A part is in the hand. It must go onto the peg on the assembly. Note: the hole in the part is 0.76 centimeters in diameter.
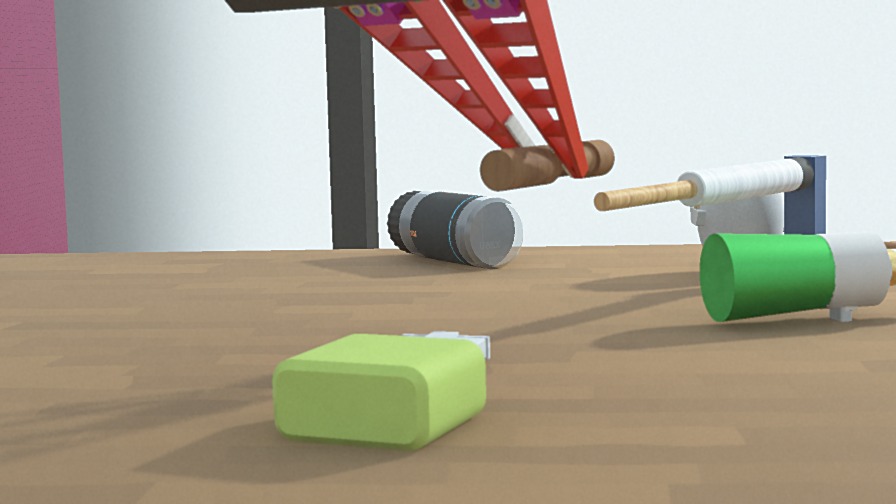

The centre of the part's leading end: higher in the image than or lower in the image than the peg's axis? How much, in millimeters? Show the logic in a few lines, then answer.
Leading end at (599, 157), peg at (601, 201)
Gap along the axis ≈ 0.9 mm
Pushed straight on, it lands at (600, 157)
Its miss has a component of 44.0 px toward the top of the picture
Scale that way ≈ 2.83 px/mm
Offset = 44.0 / 2.83 = 15.5 mm
So: 15.5 mm higher
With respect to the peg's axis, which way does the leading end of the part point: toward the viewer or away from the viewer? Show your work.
If it were straight, the part would be seen about 35° from end-on
It's seen about 29° from end-on
Its back end leans 35 - 29 = 6° toward the viewer, so its leading end points away from the viewer
So: Away
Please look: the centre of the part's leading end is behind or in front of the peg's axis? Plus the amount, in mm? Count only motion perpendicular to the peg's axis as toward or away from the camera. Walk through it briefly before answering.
Leading end at (599, 157), peg at (601, 201)
Gap along the axis ≈ 0.9 mm
Pushed straight on, it lands at (600, 157)
Its miss has a component of 4.0 px toward the viewer
Scale that way ≈ 2.32 px/mm
Offset = 4.0 / 2.32 = 1.7 mm
So: 1.7 mm in front
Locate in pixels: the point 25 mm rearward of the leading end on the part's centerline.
(563, 162)
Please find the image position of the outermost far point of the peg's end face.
(593, 202)
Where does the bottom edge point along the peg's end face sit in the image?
(602, 211)
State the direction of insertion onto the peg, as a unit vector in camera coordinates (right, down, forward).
[0.65, -0.11, 0.75]
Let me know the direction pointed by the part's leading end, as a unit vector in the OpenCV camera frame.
[0.56, -0.11, 0.82]
